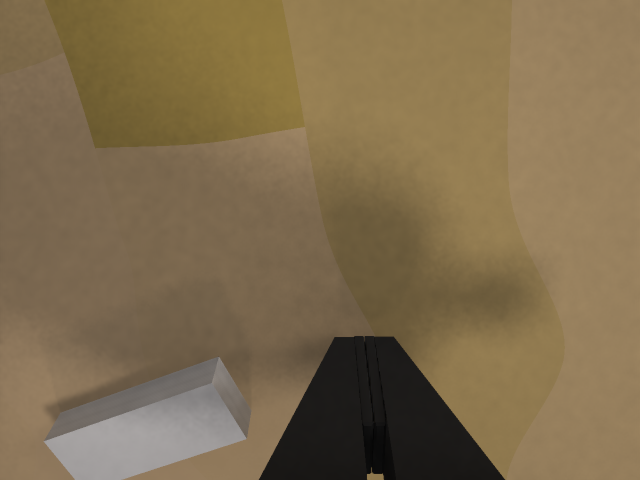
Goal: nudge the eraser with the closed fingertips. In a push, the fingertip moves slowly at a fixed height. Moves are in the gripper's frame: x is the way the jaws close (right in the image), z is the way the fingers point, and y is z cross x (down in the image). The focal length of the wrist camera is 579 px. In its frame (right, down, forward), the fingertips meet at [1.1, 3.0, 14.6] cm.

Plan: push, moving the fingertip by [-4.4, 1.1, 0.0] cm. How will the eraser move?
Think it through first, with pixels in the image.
The push goes from [363, 358] to [193, 392].
In the image, it goes mostly left.
The center of mass is at [150, 425].
The push's line passes above the center of mass.
Pushing left, above the center of mass, turns it counterclockwise.
Answer: It slides, and turns counterclockwise by about 5° (seen from above).
